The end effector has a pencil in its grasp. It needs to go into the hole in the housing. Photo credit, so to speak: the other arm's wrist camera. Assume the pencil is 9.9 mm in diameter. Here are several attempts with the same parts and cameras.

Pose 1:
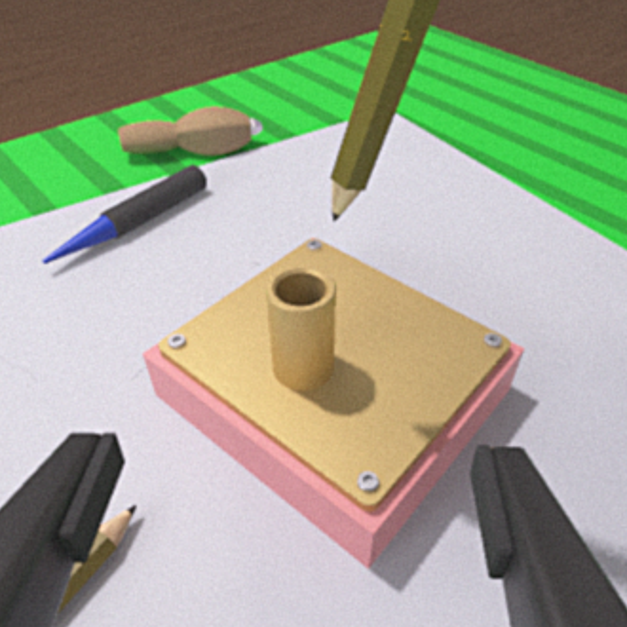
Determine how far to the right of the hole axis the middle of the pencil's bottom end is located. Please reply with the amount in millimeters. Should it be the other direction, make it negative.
+8.8

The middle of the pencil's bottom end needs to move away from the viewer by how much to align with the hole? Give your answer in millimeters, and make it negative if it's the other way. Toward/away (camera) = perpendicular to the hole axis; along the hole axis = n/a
+6.1

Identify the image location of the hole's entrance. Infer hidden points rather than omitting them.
(300, 286)

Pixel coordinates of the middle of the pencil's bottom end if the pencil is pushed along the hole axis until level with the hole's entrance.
(332, 301)

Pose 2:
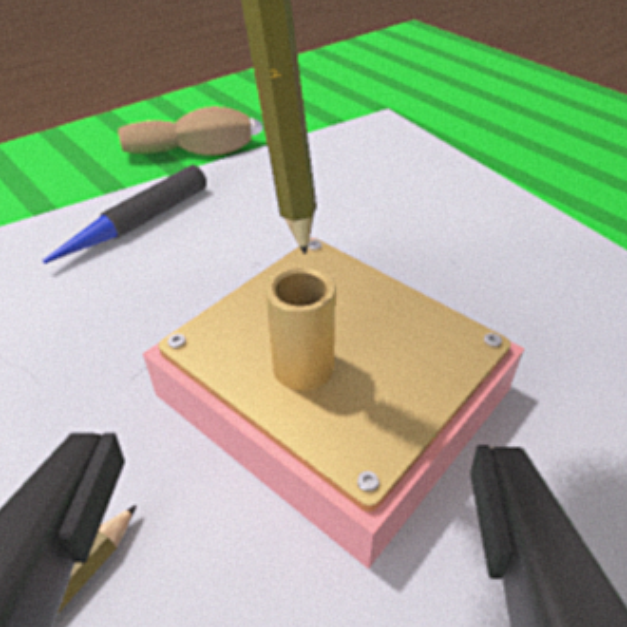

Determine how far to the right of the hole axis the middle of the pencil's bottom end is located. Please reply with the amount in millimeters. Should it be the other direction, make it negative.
+1.4

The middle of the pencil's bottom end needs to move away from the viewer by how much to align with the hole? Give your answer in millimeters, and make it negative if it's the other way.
+2.9

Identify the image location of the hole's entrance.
(300, 286)

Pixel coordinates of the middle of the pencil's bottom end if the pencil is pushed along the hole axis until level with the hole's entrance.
(306, 293)

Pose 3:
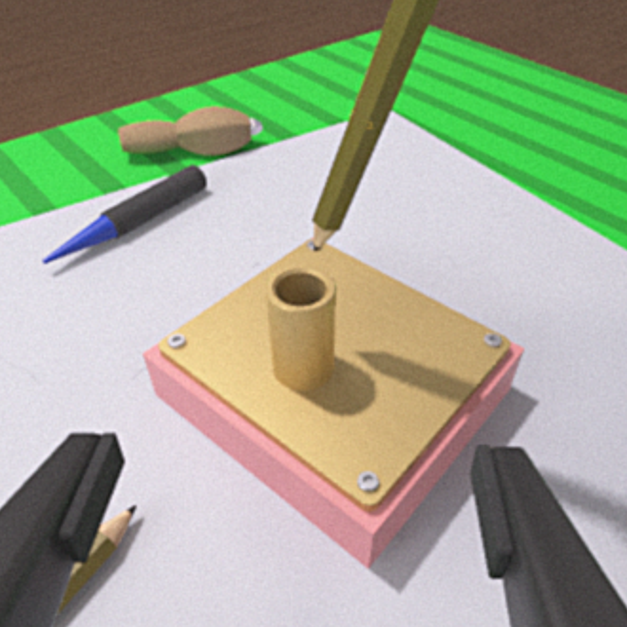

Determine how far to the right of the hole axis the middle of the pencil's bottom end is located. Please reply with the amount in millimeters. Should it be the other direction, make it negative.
+4.4

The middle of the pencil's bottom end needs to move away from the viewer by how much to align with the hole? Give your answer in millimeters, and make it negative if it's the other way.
-15.3

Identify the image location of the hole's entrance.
(300, 286)

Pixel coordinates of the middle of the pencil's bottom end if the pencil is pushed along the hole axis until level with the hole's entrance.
(315, 252)

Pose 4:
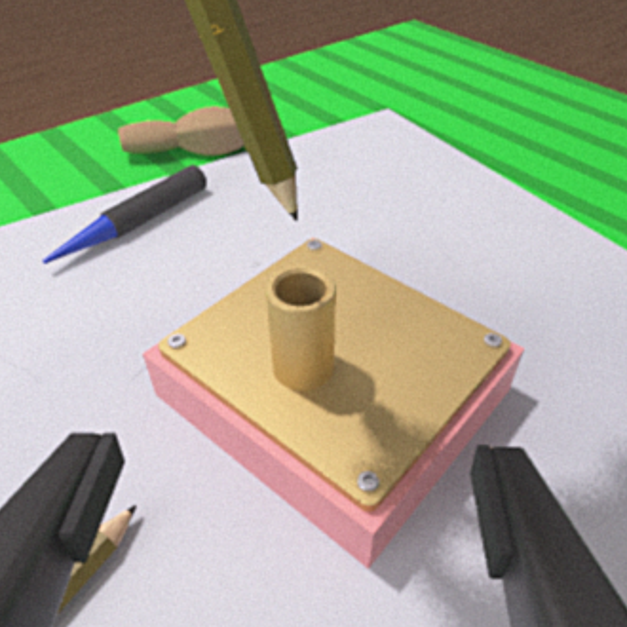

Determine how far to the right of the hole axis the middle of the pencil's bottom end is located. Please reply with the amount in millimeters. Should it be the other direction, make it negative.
-0.6

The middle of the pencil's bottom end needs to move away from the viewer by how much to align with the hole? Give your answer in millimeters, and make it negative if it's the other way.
+1.6

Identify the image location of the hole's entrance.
(300, 286)

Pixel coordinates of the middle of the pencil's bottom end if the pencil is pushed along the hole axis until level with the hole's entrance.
(298, 290)

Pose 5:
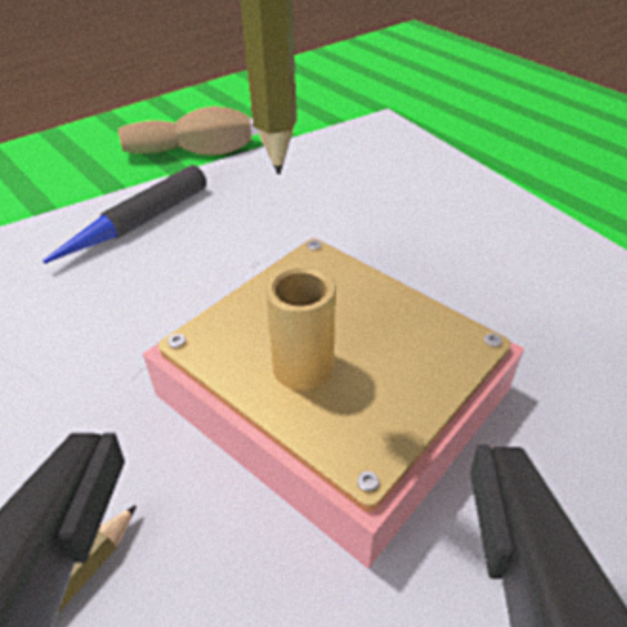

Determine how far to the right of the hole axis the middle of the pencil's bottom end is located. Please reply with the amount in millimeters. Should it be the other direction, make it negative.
-4.3

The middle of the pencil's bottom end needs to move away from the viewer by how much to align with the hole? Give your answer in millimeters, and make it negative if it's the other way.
+5.1

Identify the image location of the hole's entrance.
(300, 286)

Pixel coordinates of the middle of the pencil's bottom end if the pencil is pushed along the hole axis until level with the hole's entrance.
(286, 299)

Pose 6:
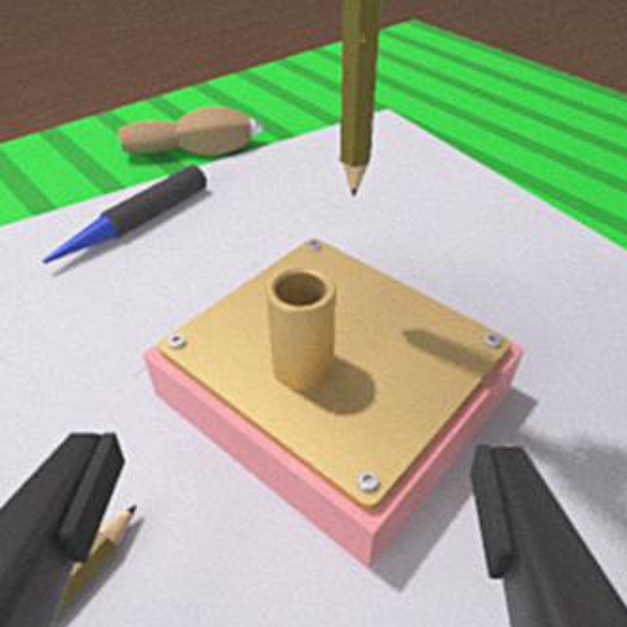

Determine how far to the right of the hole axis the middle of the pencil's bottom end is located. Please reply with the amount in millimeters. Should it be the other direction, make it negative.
+15.2

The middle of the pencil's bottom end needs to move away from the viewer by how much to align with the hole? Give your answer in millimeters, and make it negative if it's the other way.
-27.9

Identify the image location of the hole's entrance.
(300, 286)

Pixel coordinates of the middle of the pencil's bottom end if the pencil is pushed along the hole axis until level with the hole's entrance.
(352, 229)

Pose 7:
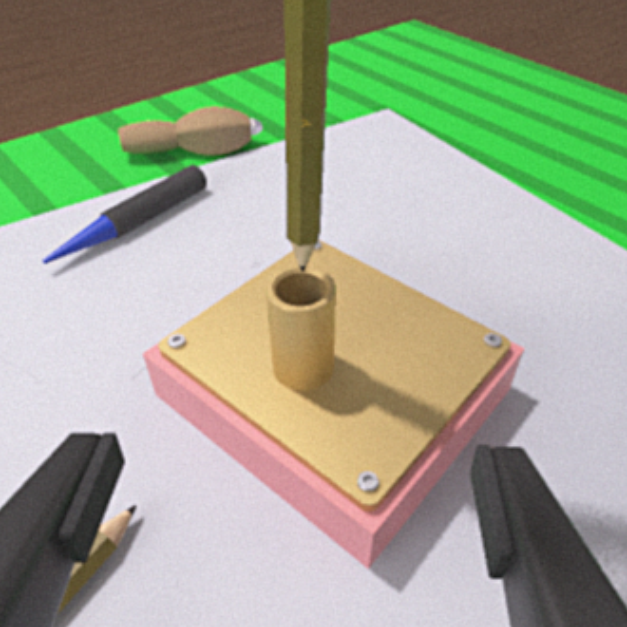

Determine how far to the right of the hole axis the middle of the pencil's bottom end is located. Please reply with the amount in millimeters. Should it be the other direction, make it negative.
+0.7

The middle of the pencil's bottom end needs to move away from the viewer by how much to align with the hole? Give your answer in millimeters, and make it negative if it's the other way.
-4.4

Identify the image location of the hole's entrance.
(300, 286)

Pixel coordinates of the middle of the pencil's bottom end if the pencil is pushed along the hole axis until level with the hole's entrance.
(303, 276)

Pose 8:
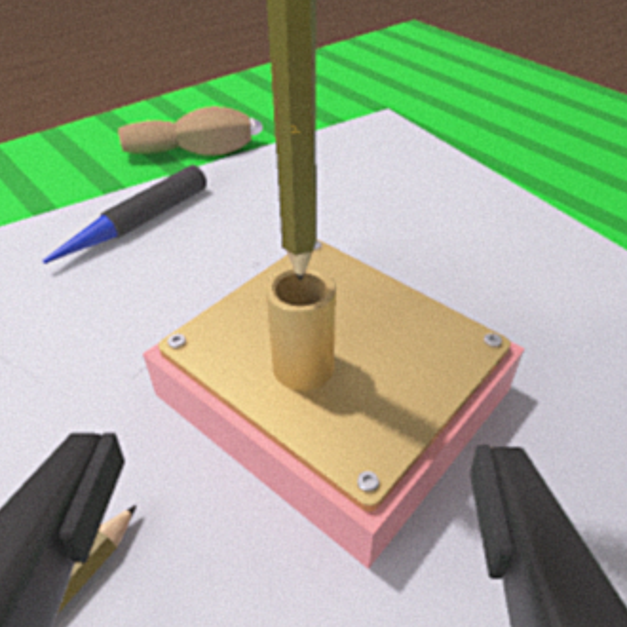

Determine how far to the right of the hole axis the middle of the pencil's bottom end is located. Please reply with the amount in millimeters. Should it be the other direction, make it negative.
0.0

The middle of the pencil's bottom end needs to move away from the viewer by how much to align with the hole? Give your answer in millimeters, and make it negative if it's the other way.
0.0

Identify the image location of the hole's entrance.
(300, 286)

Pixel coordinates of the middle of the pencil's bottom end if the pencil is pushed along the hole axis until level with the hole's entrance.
(300, 286)
